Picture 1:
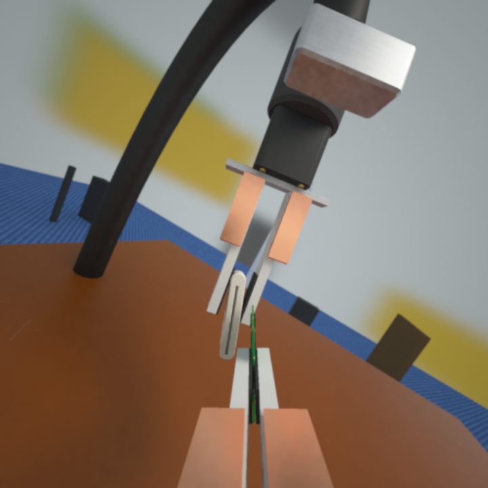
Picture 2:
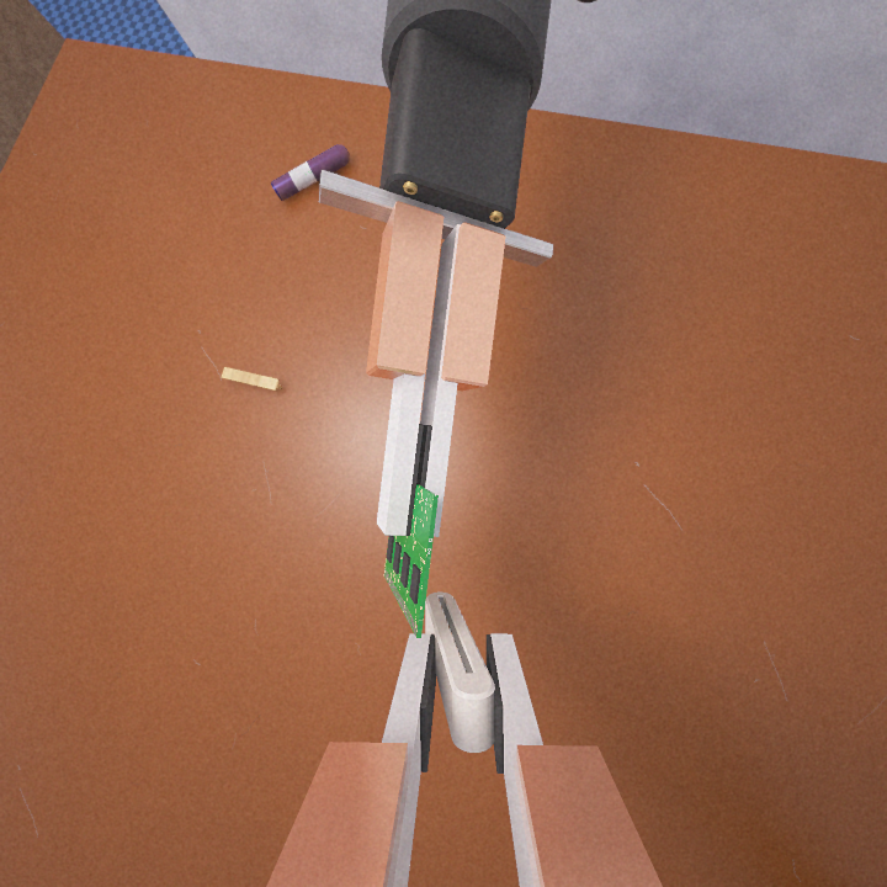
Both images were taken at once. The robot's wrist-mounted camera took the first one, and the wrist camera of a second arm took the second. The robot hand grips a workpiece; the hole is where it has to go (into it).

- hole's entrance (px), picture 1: (231,320)
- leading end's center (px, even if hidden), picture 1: (253,340)
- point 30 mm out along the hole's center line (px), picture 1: (233,336)
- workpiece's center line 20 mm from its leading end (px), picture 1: (253,352)
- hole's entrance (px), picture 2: (452,626)
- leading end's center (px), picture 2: (399,602)
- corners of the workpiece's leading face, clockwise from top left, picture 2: (384,576), (387,576), (420,637), (415,637)
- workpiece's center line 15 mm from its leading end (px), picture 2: (403,564)
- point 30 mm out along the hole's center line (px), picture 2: (452,547)
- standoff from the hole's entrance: 5.9 mm
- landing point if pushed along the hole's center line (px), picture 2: (399,616)
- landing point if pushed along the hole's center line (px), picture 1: (252,337)
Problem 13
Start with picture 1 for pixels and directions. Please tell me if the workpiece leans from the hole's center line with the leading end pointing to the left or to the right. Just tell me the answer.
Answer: right
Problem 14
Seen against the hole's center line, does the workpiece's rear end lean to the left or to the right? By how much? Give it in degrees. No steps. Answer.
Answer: 7° left
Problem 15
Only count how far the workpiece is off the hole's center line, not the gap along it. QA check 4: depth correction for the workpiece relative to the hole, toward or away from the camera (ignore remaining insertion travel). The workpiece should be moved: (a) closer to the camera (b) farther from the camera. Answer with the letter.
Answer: a
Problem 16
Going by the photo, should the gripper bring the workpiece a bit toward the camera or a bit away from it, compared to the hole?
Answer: A bit toward the camera, 17.5 mm.
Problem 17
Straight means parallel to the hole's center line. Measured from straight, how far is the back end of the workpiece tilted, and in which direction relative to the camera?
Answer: 2°, toward the camera
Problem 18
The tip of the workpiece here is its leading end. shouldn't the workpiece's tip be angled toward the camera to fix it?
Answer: yes
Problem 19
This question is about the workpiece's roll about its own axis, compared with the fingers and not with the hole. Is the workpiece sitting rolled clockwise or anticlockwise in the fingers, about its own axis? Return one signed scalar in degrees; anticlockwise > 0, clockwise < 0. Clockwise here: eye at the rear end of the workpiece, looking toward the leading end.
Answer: 0
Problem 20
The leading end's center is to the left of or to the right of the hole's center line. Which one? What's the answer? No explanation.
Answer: right
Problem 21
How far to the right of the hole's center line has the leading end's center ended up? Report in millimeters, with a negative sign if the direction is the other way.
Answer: 14.0
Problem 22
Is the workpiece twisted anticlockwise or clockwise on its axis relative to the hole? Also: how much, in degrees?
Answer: 10° anticlockwise
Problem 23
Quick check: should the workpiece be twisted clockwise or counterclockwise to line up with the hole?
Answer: clockwise
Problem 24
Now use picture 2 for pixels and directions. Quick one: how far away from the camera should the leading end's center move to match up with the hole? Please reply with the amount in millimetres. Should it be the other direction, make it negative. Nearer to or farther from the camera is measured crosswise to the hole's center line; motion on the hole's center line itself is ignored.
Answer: -9.2
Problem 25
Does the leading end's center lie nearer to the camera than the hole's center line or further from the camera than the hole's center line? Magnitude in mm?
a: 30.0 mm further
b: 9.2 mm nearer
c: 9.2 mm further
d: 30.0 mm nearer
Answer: c
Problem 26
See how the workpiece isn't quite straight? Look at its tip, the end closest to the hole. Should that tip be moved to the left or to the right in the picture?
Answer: Right
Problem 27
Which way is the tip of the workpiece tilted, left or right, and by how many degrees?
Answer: Left, 7 degrees
